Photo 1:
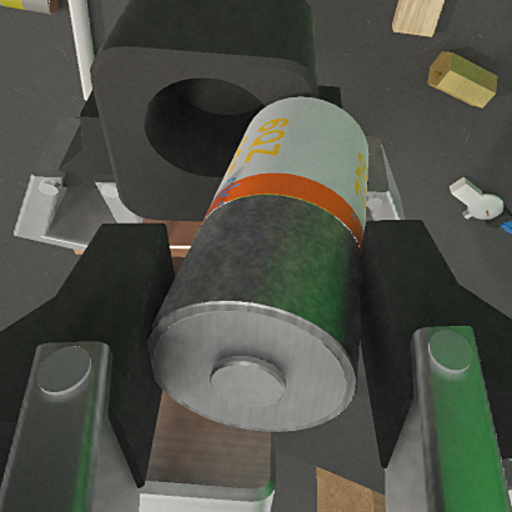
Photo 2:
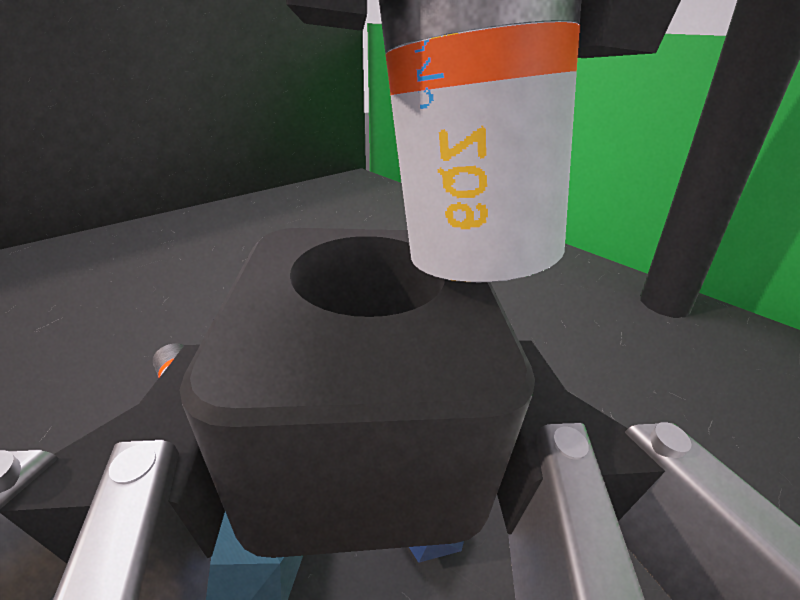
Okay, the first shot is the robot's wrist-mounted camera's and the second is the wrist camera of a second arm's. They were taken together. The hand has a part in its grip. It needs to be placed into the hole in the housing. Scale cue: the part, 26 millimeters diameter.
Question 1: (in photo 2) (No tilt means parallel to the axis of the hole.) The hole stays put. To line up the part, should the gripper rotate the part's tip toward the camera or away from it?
Rotate the tip 6° away from the camera.
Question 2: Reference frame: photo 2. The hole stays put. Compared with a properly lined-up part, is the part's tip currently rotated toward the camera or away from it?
The tip is rotated 6° toward the camera.
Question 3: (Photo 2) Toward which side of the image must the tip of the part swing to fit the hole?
Left
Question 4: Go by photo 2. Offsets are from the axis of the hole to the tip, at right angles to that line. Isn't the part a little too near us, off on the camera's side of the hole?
No
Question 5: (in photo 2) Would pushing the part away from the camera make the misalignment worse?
Yes
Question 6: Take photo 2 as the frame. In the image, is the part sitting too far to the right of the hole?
Yes
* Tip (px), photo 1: (306, 152)
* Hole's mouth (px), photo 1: (210, 131)
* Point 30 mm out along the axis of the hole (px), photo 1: (186, 249)
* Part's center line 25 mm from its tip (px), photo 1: (285, 234)
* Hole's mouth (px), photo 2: (369, 269)
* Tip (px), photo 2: (484, 250)
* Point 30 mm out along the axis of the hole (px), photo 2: (370, 75)
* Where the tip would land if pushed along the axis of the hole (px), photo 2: (480, 272)
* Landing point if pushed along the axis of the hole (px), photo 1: (305, 138)
